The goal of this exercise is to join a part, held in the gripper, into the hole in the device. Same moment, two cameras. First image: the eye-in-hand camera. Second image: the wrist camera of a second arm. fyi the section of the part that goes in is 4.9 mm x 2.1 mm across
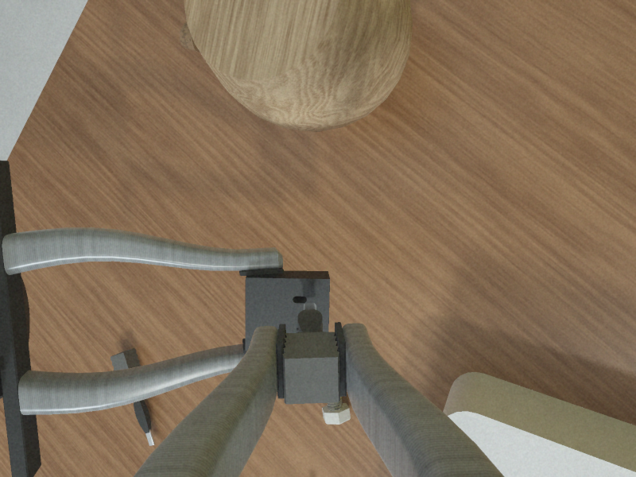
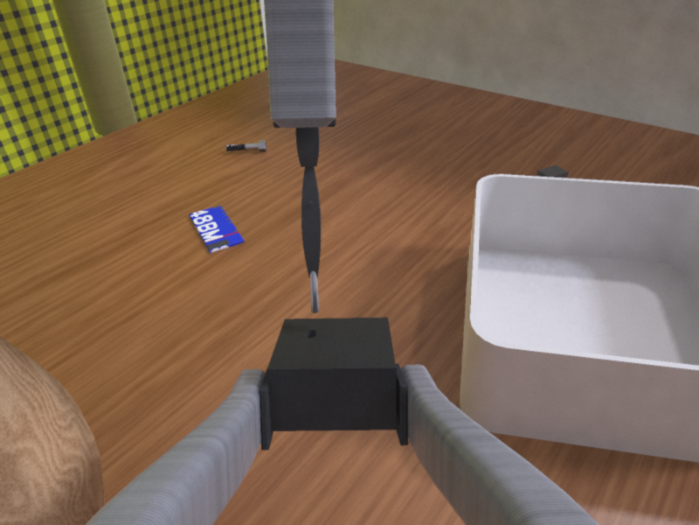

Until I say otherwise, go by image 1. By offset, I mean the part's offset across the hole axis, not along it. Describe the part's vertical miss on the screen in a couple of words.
Too far down
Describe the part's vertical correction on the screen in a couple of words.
Move it up
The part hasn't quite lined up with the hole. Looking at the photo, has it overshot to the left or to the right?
It has overshot to the right.
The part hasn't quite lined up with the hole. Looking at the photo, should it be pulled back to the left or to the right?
It should be pulled back to the left.
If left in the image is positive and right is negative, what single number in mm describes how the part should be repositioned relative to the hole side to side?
+3.8 mm
